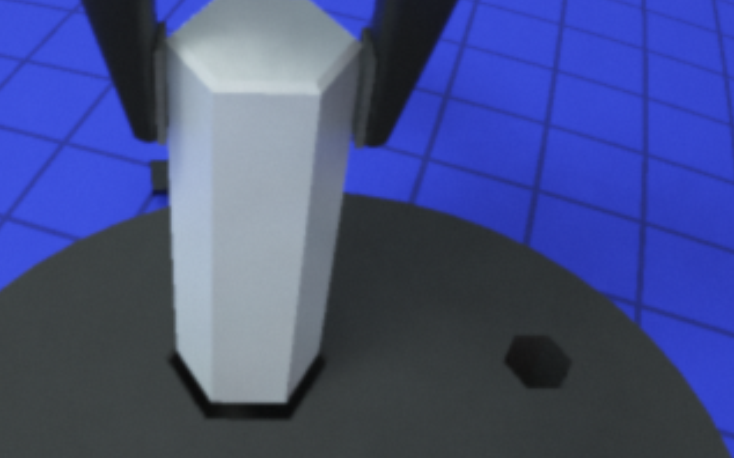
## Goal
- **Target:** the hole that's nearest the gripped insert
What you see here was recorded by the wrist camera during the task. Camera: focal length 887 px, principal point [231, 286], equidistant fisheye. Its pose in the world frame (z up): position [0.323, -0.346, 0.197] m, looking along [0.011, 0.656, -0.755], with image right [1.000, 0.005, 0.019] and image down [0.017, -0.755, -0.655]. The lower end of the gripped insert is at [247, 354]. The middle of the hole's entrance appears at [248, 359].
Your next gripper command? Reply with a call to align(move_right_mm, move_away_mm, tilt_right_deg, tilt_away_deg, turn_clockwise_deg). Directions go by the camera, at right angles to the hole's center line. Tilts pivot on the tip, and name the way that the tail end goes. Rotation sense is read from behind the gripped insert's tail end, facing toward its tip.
align(0.1, -1.2, 0, 0, 0)

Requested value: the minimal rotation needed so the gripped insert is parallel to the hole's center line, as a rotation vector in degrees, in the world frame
[0, 0, 0]

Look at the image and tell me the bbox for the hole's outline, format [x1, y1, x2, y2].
[173, 306, 322, 417]

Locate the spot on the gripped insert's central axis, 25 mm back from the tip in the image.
[252, 277]

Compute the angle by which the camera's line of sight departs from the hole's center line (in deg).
36 degrees

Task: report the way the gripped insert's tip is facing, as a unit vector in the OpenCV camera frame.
[-0.02, 0.65, 0.76]

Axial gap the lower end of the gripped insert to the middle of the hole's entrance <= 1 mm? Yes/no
Yes

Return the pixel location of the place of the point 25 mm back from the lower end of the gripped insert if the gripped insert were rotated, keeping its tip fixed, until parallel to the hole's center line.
[252, 276]

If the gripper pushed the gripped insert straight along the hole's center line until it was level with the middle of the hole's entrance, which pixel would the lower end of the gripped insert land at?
[247, 355]
